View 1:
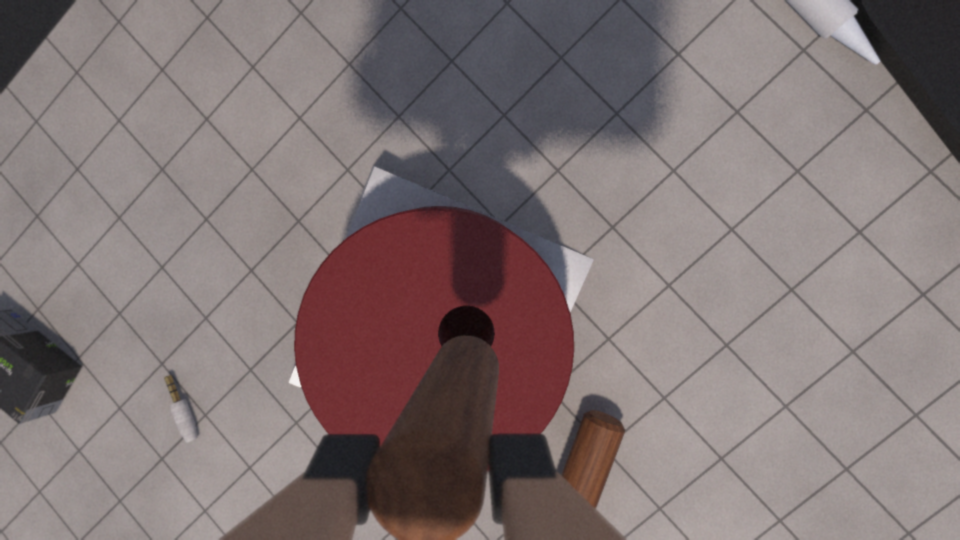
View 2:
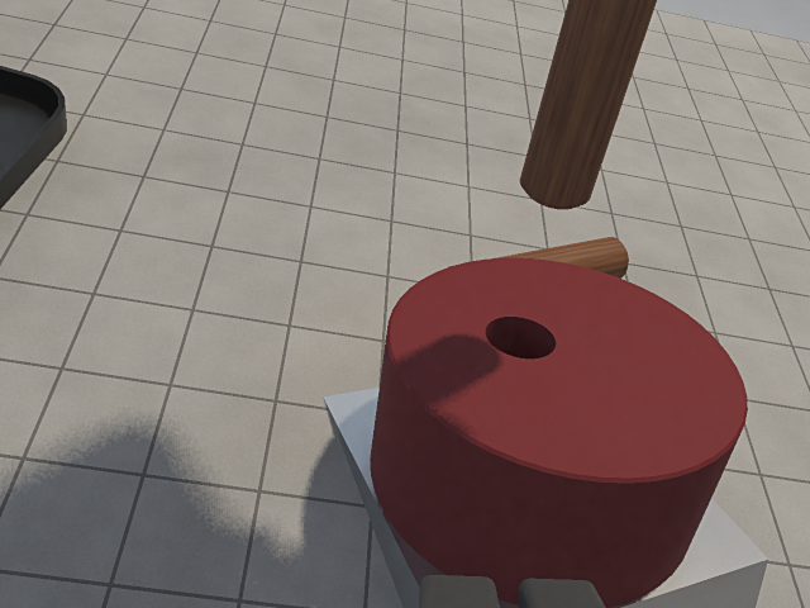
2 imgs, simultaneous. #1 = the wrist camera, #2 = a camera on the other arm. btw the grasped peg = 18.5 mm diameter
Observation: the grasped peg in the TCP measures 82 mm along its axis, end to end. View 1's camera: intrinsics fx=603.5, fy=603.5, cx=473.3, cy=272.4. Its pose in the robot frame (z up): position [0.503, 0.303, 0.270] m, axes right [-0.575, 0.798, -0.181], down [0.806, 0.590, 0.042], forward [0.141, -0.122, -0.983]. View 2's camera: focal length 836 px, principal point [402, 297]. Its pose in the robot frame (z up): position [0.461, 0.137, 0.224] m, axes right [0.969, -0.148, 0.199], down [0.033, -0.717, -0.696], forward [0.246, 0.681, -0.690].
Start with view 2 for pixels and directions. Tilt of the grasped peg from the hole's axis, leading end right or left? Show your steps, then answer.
Leading end at [553, 194]
30 mm back along its center line: [586, 85]
If it were straight, that would be at [580, 80]
The difference has a component of 6.8 px right
At about 4.3 px/mm, that's 6.8 / 4.3 = 1.6 mm
Its rear end leans asin(1.6 / 30) = 3° that way, so its leading end points left
So: Left
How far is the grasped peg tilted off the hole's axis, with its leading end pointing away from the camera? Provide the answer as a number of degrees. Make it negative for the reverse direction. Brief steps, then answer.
Leading end at [553, 194]
30 mm back along its center line: [586, 85]
If it were straight, that would be at [580, 80]
The difference has a component of 3.1 px closer to the camera
At about 1.28 px/mm, that's 3.1 / 1.28 = 2.4 mm
Its rear end leans asin(2.4 / 30) = 5° that way, so its leading end points farther from the camera
So: 5
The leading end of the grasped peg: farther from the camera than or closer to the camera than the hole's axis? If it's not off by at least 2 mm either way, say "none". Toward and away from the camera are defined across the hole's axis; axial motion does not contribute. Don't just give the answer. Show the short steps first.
View 2: leading end at [553, 194], hole at [520, 337]
View 1: leading end at [467, 366], hole at [466, 333]
Let g be the gap along the axis, d the offset away from view 2's camera, and s the offset to the right in view 2
s ≈ -0.5 mm
In view 2 it looks 37.5 mm out along the axis: 0.83 g + 0.56 d = 37.5
In view 1 it looks 9.4 mm out along the axis: 0.23 g + 0.85 d + 0.47 s = 9.4
Solving: g = 45.9 mm, d = -1.1 mm
So: none
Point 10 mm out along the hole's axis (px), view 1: [466, 339]
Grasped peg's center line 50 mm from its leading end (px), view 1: [447, 424]
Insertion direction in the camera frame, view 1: [-0.02, -0.13, 0.99]
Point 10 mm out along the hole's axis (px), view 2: [527, 308]
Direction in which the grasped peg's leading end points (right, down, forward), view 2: [-0.15, 0.77, 0.62]
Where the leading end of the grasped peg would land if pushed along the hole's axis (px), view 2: [518, 338]
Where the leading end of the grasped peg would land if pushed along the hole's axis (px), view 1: [466, 330]
